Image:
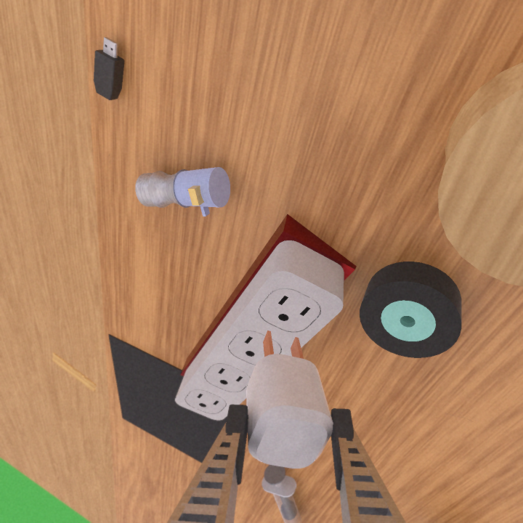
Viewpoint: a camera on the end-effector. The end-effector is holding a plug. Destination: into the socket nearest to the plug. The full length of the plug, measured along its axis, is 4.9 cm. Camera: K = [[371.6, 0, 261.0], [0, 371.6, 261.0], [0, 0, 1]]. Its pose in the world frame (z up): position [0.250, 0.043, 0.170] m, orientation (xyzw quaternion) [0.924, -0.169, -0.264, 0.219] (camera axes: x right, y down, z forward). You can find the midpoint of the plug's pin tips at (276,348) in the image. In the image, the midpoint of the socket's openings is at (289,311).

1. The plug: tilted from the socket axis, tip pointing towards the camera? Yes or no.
no
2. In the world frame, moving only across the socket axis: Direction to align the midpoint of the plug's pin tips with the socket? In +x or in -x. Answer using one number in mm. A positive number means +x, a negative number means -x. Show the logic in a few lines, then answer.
Move right ≈ 2.6 mm, along [0.80, -0.54, -0.25]
Move away from the camera ≈ 6.6 mm, along [-0.58, -0.81, -0.11]
x: 2.6 × 0.8 + 6.6 × -0.58 = -1.7 mm
Answer: -1.7
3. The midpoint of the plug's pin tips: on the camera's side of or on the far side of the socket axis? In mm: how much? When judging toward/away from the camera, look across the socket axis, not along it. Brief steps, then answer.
Tip at (276,348), socket at (289,311)
Gap along the axis ≈ 28.6 mm
Pushed straight in, it lands at (285,301)
Its miss has a component of 9.0 px towards the camera
Scale that way ≈ 1.35 px/mm
Offset = 9.0 / 1.35 = 6.7 mm
Answer: 6.7 mm to the camera's side
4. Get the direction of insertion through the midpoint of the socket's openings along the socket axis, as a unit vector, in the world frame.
[-0.15, 0.23, -0.96]
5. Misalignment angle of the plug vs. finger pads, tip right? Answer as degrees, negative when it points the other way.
-8
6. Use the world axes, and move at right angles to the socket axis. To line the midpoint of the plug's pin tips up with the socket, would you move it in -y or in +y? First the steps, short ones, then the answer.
Move right ≈ 2.6 mm, along [0.80, -0.54, -0.25]
Move away from the camera ≈ 6.6 mm, along [-0.58, -0.81, -0.11]
y: 2.6 × -0.54 + 6.6 × -0.81 = -6.8 mm
Answer: -y
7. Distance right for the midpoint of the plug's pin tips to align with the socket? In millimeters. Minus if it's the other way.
2.6
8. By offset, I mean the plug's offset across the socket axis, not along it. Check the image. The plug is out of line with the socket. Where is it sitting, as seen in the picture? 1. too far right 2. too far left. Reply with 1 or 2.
2
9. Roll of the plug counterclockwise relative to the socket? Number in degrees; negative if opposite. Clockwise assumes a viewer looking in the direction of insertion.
10
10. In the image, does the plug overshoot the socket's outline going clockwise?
No.
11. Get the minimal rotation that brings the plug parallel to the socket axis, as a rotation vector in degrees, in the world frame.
[7, -19, -6]
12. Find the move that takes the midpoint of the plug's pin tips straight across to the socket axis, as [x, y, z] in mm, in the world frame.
[-1.7, -6.8, -1.4]
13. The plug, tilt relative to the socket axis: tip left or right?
left
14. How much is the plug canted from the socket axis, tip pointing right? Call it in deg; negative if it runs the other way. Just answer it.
-12
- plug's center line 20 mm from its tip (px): (281,380)
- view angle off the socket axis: 48°
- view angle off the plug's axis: 38°
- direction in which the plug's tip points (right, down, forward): [-0.06, -0.42, 0.91]
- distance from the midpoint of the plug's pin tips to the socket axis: 7.1 mm
